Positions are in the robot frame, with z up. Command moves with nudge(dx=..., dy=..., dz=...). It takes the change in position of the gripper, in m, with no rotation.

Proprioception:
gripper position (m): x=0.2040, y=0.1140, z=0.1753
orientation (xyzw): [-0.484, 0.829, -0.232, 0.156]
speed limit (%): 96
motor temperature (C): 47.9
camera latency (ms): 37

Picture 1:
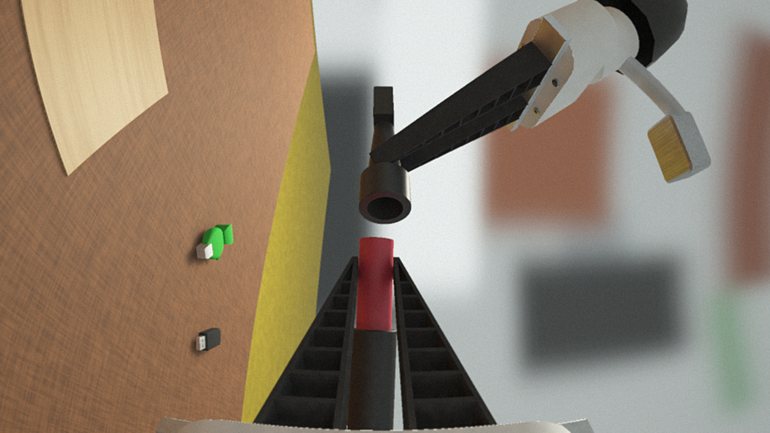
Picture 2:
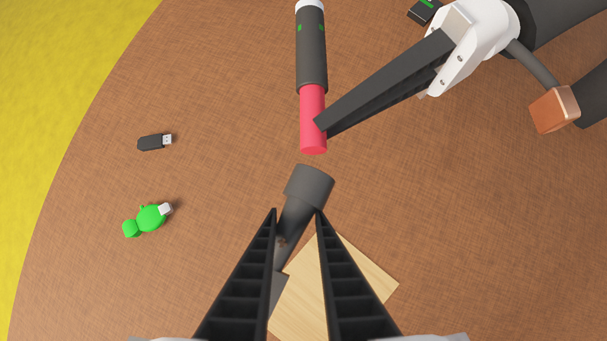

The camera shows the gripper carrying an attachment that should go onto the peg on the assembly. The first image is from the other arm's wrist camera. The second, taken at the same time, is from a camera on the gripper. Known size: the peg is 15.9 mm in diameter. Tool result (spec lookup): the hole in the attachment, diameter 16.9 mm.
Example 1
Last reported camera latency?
37 ms
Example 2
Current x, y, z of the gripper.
x=0.2040, y=0.1140, z=0.1753
